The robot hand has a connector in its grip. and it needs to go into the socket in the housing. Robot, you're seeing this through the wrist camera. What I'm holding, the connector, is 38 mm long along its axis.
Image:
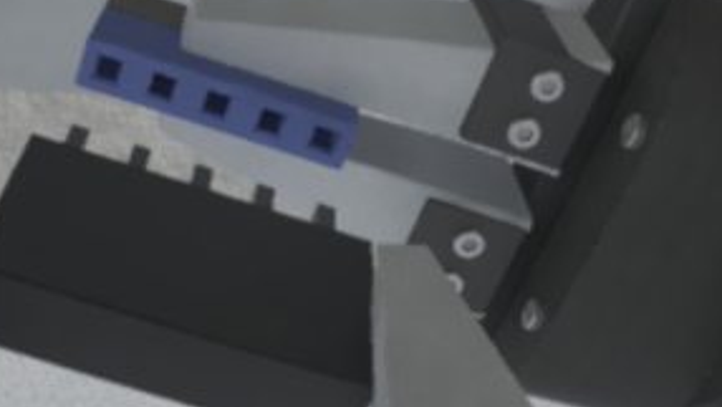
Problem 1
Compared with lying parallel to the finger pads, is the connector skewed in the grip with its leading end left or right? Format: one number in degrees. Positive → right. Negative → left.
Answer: 0
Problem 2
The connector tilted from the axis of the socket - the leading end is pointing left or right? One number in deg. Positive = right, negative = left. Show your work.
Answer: Leading end at (202, 173)
30 mm back along its center line: (172, 313)
If it were straight, that would be at (172, 313)
The difference has a component of 0.0 px right
At about 9.85 px/mm, that's 0.0 / 9.85 = 0.0 mm
Its rear end leans asin(0.0 / 30) = 0° that way
=> 0
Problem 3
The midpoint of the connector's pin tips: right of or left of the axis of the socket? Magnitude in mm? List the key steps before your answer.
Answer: Leading end at (202, 173), socket at (216, 104)
Gap along the axis ≈ 20.4 mm
Pushed straight in, it lands at (216, 105)
Its miss has a component of 0.5 px right
Scale that way ≈ 7.14 px/mm
Offset = 0.5 / 7.14 = 0.1 mm
=> Right, 0.1 mm
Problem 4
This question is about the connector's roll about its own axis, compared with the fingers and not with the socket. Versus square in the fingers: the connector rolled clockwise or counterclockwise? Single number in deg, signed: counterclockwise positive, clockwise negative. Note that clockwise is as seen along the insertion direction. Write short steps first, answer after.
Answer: Across its leading end, its midline runs from (69, 131) to (332, 215)
Square in the fingers, that would run from (66, 170) to (340, 177)
So it's rolled about 19° clockwise
=> -19
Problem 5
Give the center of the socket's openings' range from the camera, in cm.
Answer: 15.9 cm
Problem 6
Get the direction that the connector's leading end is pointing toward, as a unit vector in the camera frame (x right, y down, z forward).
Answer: [0.04, -0.51, 0.86]
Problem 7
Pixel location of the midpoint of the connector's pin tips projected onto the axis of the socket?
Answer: (201, 173)
